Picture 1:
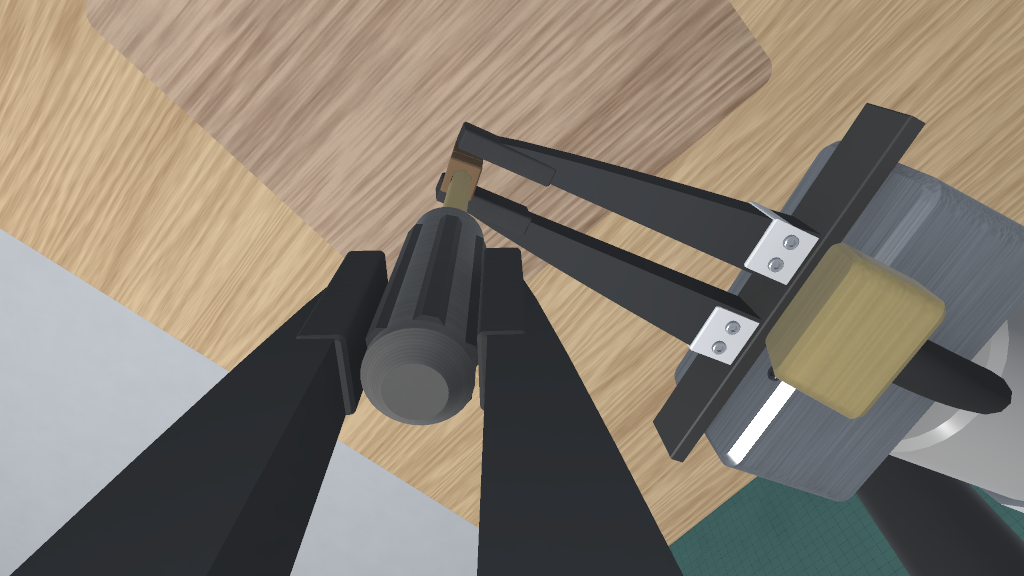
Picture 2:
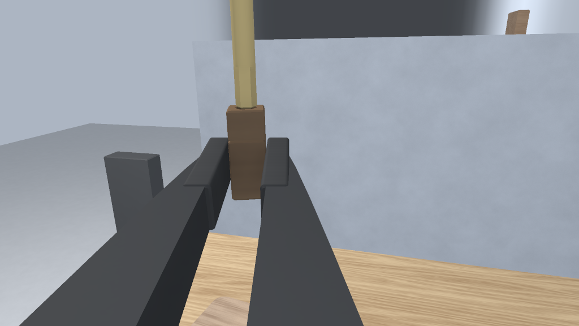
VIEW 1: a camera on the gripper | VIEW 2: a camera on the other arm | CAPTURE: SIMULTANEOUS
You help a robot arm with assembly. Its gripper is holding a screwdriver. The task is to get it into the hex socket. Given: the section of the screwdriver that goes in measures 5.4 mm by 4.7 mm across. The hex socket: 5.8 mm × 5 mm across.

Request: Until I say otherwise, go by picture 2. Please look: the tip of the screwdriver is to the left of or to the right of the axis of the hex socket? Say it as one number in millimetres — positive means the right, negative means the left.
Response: 0.2

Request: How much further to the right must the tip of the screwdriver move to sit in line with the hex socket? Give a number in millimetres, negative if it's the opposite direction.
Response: -0.2

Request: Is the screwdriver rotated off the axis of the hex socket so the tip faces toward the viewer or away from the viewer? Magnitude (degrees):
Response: 0°

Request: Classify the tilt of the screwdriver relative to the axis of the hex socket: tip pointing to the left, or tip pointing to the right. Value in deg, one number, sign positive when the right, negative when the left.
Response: 0

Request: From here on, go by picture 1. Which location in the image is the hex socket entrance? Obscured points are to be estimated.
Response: (461, 179)

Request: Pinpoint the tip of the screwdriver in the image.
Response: (461, 179)

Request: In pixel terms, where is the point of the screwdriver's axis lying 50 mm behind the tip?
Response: (446, 247)

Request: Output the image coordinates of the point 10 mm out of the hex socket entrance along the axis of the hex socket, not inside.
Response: (458, 190)

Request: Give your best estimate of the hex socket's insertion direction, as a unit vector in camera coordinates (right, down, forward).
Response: [-0.02, -0.41, 0.91]

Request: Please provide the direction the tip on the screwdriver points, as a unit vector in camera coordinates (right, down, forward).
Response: [-0.02, -0.41, 0.91]

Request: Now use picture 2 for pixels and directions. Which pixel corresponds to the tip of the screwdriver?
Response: (246, 106)

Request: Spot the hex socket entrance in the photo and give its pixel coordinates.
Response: (245, 107)

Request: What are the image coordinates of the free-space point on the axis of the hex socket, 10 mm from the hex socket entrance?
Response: (243, 66)

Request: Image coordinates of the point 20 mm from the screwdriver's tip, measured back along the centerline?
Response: (242, 22)

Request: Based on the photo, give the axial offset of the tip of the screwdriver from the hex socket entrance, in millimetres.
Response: 0.2 mm

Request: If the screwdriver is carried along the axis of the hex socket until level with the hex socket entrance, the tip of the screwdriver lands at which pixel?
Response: (246, 107)

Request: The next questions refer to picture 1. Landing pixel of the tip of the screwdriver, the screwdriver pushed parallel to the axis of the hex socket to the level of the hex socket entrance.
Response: (461, 179)
